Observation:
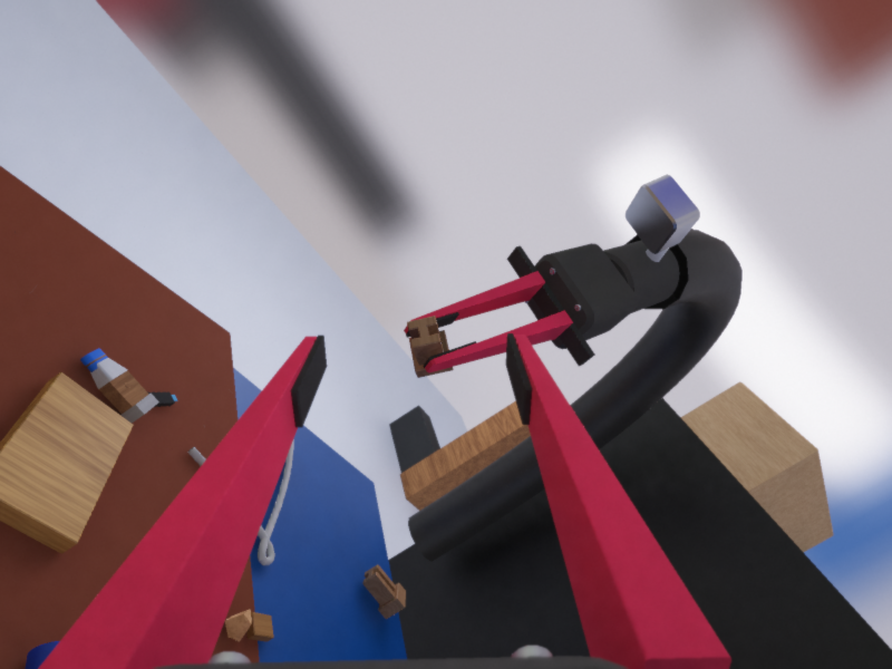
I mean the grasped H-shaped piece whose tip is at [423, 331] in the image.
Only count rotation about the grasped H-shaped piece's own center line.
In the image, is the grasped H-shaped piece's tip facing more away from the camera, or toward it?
toward
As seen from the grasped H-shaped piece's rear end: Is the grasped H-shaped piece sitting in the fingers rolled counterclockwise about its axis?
yes
